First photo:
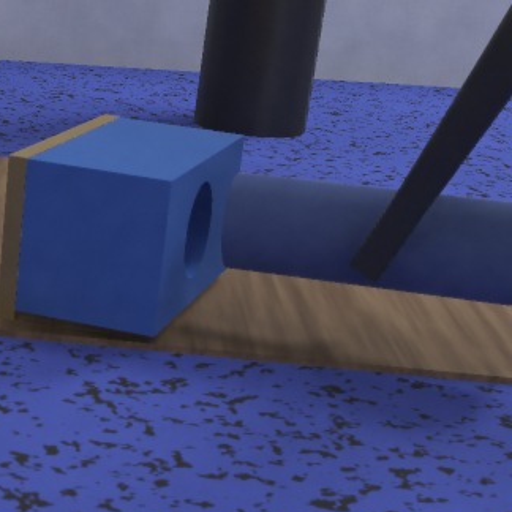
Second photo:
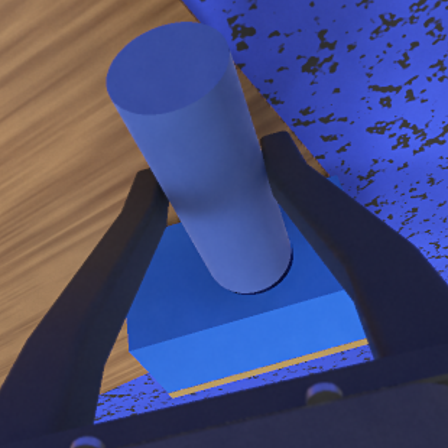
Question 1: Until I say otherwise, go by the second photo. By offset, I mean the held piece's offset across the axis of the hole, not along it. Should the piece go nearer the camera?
No
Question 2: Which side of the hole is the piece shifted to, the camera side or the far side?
The camera side, 5.0 mm.
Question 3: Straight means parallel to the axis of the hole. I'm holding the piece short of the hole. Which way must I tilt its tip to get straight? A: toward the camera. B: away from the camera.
A
